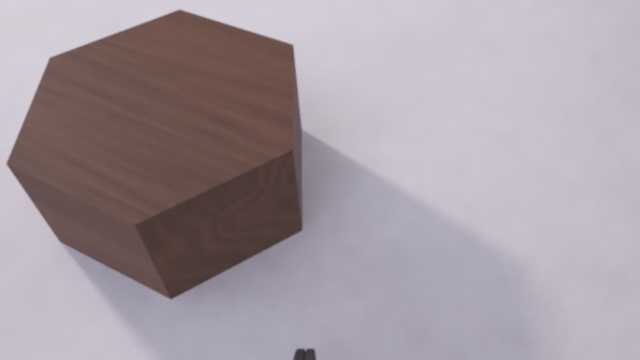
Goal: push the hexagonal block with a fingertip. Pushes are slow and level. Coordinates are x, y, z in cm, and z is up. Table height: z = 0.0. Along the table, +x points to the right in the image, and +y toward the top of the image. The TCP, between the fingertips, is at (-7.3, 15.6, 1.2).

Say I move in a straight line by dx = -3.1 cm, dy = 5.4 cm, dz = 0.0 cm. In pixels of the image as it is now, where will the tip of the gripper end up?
(206, 185)

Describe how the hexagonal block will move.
It slides along with almost no turn.

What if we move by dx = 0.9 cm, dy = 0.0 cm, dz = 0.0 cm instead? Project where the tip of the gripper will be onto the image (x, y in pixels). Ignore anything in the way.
(345, 355)
